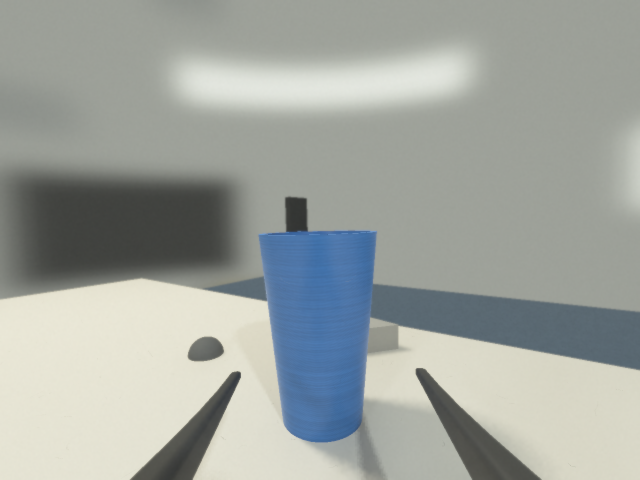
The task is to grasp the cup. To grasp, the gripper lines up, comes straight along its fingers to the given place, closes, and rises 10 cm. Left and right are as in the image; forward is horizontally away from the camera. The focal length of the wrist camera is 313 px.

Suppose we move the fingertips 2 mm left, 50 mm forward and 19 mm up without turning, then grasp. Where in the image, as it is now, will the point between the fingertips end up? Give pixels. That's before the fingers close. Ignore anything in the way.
[322, 299]

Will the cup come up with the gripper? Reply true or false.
true

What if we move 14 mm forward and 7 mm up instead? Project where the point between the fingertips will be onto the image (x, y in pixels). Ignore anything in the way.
[326, 344]

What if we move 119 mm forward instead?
[324, 301]
